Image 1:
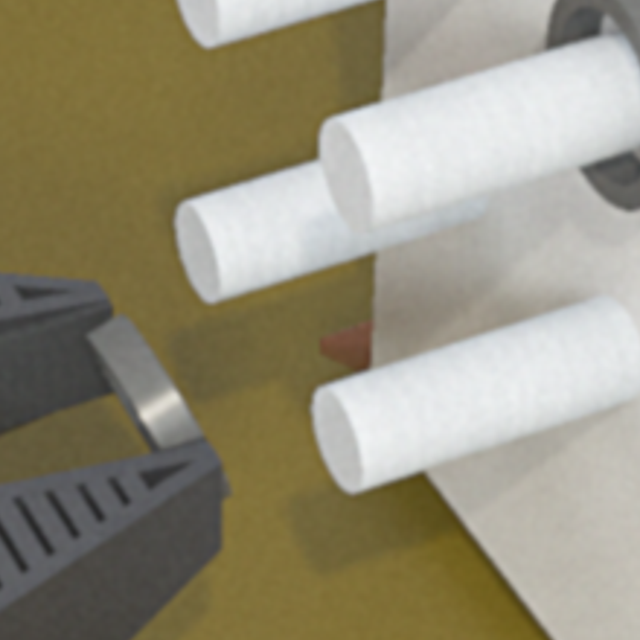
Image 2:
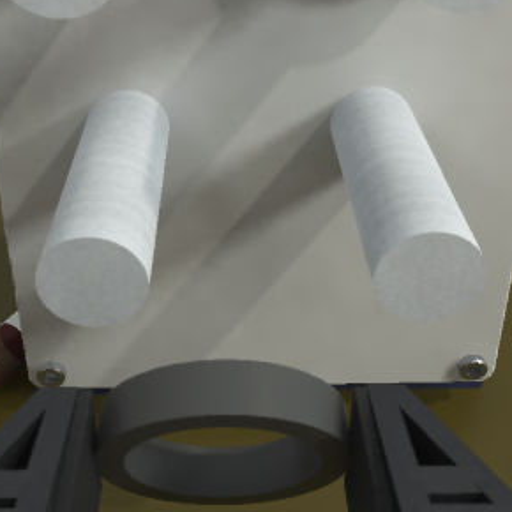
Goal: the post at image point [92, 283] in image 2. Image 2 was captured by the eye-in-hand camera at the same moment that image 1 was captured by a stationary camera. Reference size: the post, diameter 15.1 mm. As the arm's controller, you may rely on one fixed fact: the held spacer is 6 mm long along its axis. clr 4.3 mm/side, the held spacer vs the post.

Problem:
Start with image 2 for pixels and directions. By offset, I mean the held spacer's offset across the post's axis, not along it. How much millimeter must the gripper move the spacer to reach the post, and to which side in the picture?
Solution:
18 mm to the left
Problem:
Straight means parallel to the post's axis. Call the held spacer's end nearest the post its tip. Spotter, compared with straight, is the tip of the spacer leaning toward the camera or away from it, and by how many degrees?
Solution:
Toward the camera, 19.6°
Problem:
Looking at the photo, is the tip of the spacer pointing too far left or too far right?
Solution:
It's pointing too far left.
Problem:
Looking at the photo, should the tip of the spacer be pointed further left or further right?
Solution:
It should be pointed further right.
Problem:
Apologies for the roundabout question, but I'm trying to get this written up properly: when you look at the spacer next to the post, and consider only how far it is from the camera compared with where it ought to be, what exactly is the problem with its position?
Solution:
It's too far from the camera
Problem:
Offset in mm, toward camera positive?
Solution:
-9 mm
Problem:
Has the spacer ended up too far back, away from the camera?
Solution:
Yes
